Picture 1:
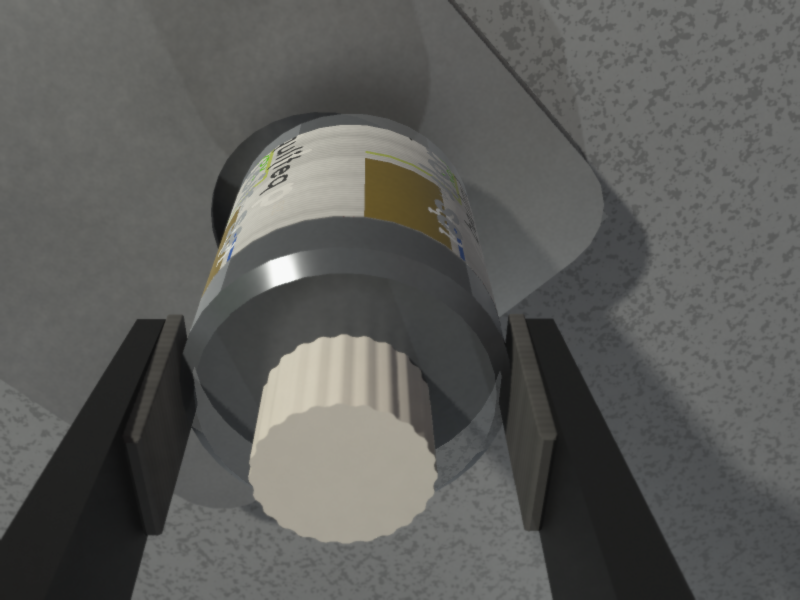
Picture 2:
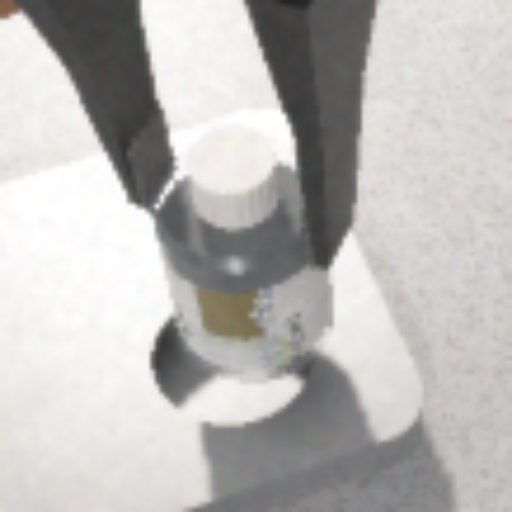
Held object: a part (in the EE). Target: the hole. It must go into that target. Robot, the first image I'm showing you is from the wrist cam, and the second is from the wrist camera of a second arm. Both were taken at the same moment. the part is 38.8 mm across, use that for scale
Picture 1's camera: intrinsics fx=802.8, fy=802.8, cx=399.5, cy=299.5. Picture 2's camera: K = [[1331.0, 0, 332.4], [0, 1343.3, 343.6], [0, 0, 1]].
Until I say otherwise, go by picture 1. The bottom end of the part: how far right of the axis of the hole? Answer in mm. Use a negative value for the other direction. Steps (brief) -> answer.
Leading end at [354, 223], hole at [326, 223]
Gap along the axis ≈ 10.9 mm
Pushed straight in, it lands at [355, 196]
Its miss has a component of 26.9 px right
Scale that way ≈ 5.57 px/mm
Offset = 26.9 / 5.57 = 4.8 mm
=> 4.8
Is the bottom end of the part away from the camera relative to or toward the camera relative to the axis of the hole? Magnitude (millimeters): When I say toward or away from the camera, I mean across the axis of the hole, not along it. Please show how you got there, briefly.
Picture 1: leading end at [354, 223], hole at [326, 223]
Picture 2: leading end at [256, 319], hole at [232, 352]
Let g be the gap along the axis, d the offset away from picture 1's camera, and s the offset to the right in picture 1
s ≈ 4.8 mm
In picture 1 it looks -0.6 mm out along the axis: 0.44 g + 0.9 d - 0.03 s = -0.6
In picture 2 it looks 7.0 mm out along the axis: 0.55 g - 0.64 d - 0.54 s = 7.0
Solving: g = 10.7 mm, d = -5.8 mm
=> Toward, 5.8 mm
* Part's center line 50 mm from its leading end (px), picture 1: [346, 414]
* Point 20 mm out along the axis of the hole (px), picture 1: [320, 277]
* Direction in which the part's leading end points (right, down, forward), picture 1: [-0.03, -0.52, 0.86]
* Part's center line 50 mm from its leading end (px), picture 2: [235, 188]
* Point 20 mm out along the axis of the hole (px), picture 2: [223, 307]
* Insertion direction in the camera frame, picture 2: [0.04, 0.54, 0.84]
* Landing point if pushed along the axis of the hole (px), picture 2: [259, 343]
